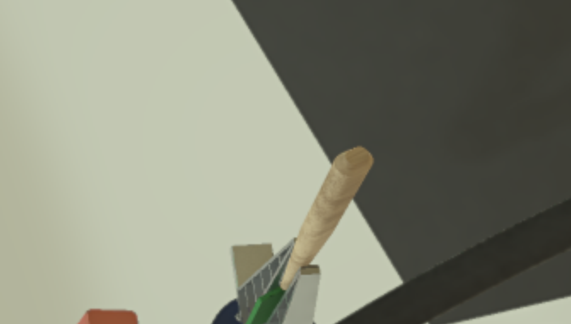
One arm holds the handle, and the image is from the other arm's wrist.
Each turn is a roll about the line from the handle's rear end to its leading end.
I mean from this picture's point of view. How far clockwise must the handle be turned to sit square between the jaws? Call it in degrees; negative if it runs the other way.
24
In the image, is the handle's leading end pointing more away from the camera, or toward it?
Toward
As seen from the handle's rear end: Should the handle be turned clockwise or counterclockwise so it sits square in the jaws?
Counterclockwise
